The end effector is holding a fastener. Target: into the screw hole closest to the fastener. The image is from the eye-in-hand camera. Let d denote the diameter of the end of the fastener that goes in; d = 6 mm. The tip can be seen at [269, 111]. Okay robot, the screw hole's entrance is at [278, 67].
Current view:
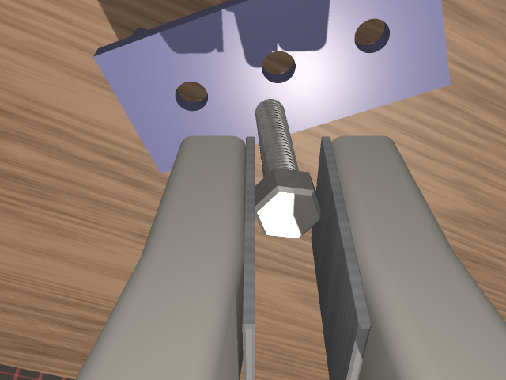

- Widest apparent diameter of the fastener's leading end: 29 px
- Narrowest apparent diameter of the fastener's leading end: 26 px
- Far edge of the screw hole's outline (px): [280, 82]
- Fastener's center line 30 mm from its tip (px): [286, 206]
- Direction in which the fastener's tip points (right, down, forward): [-0.06, -0.60, 0.80]
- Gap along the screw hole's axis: 13.4 mm
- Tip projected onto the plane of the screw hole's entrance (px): [266, 81]
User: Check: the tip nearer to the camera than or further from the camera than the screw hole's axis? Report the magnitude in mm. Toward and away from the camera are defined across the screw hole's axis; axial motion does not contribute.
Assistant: Further, 2.9 mm
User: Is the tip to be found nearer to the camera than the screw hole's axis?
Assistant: No
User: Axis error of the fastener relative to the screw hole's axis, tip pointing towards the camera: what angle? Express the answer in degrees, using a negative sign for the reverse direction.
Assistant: -1
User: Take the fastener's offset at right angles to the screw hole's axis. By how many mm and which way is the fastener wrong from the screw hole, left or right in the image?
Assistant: 3.0 mm left
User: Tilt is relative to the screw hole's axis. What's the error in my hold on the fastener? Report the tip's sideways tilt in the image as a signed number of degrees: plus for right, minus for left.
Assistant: -2°
